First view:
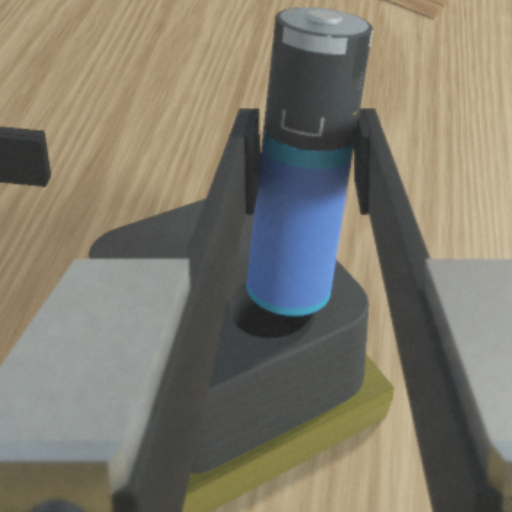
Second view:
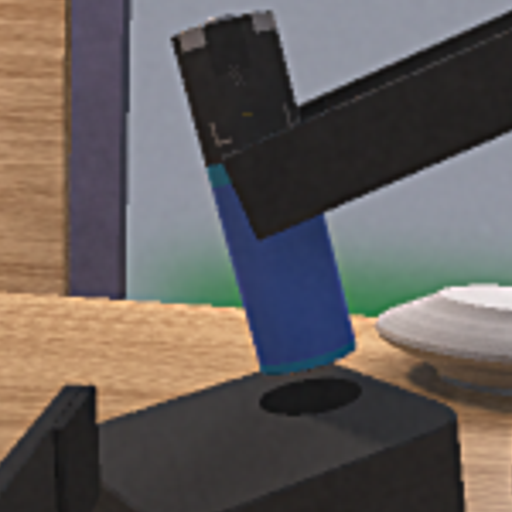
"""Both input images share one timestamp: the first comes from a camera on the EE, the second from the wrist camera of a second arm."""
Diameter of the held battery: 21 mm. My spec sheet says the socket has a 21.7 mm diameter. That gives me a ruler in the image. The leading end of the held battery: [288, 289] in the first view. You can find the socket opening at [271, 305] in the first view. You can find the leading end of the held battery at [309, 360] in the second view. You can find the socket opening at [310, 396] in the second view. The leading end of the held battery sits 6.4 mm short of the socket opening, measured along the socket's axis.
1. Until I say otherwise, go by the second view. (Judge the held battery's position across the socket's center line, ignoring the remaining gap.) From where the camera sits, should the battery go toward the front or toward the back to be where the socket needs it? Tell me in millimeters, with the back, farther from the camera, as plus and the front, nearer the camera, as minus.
-4 mm
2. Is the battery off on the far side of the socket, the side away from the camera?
Yes
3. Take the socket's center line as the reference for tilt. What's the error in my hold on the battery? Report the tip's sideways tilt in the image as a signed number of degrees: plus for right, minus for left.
7°
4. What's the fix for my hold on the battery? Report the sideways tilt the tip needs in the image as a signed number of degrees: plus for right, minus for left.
-7°
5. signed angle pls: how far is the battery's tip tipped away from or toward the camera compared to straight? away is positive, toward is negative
-7°
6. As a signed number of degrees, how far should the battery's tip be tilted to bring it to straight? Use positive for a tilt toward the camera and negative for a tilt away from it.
-7°
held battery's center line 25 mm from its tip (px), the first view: [300, 202]
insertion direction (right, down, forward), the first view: [0.00, 0.87, 0.50]
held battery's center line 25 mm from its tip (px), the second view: [279, 244]
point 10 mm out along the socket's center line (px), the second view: [304, 350]
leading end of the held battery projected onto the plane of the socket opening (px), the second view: [313, 388]
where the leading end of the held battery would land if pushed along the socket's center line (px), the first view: [288, 307]
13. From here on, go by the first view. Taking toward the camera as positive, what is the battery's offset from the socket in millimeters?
1 mm
